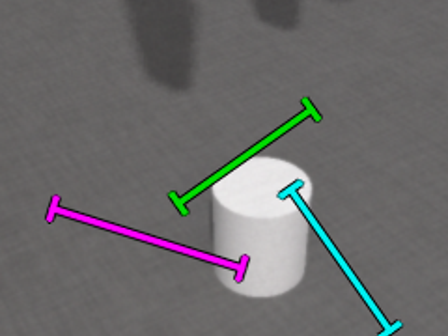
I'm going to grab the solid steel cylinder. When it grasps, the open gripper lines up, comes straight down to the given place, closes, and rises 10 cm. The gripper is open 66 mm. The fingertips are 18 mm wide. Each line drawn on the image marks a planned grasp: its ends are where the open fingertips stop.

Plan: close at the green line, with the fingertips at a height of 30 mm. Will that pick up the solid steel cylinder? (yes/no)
no
